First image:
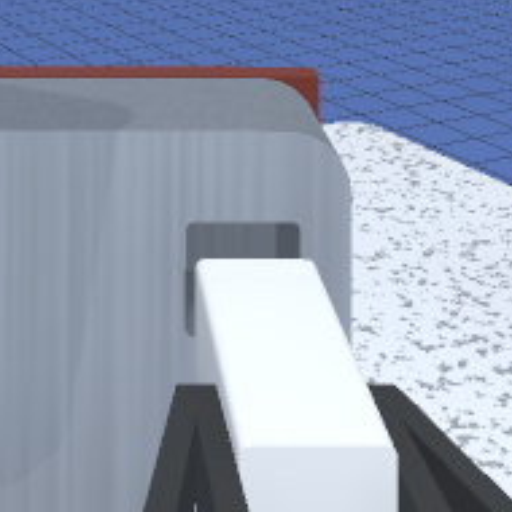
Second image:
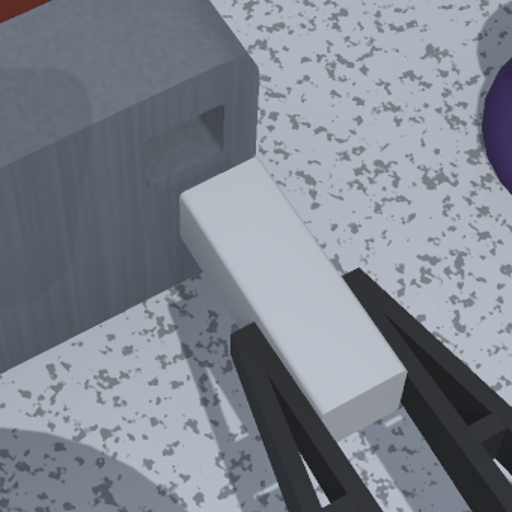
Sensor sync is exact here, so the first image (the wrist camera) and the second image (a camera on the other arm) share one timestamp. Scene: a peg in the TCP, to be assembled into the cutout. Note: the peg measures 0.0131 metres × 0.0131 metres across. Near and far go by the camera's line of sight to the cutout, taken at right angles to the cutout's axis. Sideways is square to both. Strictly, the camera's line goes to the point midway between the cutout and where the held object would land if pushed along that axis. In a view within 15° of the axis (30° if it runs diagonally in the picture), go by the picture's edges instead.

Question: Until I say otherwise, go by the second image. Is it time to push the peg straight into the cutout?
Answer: Yes. It's lined up and straight, so guide it straight in.

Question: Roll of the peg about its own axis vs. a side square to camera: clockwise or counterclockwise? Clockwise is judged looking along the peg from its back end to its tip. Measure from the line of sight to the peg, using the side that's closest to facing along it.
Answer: clockwise
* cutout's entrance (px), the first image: [242, 279]
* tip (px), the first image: [255, 319]
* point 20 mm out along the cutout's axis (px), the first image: [268, 363]
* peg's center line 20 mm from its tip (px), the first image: [284, 415]
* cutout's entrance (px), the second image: [184, 146]
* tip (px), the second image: [219, 197]
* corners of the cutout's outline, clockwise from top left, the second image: [144, 141], [224, 102], [223, 151], [146, 188]
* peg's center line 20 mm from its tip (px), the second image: [292, 307]
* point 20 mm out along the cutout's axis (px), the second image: [254, 251]
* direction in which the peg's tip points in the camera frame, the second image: [-0.46, -0.69, 0.56]
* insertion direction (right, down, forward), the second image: [-0.46, -0.69, 0.56]
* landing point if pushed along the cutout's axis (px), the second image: [185, 146]
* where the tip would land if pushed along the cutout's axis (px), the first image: [243, 280]
